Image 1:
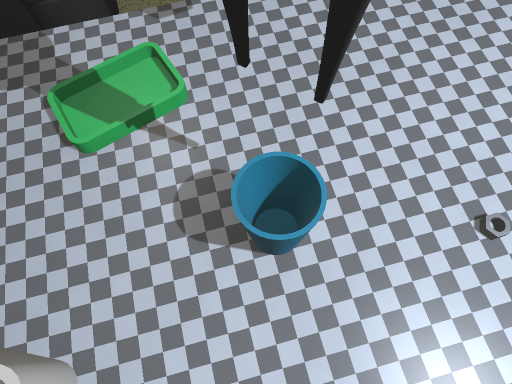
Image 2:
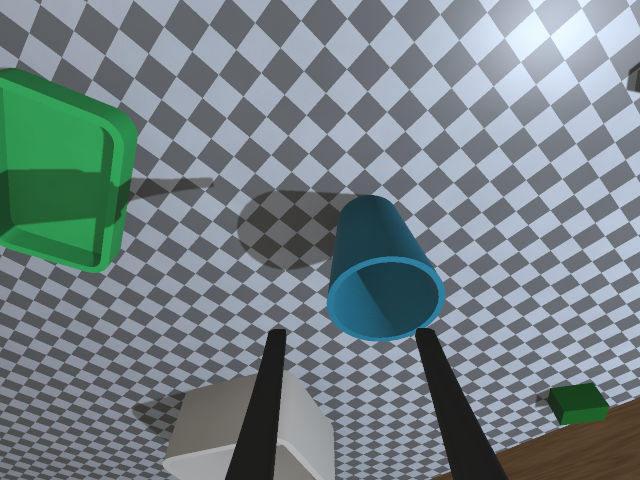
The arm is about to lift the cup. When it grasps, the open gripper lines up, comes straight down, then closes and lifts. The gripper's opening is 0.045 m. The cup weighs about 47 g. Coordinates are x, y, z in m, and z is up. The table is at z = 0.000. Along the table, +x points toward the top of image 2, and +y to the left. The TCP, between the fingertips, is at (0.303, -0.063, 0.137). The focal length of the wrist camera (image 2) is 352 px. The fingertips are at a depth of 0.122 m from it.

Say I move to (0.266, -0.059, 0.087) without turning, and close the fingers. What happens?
The fingers miss it, and close on air.
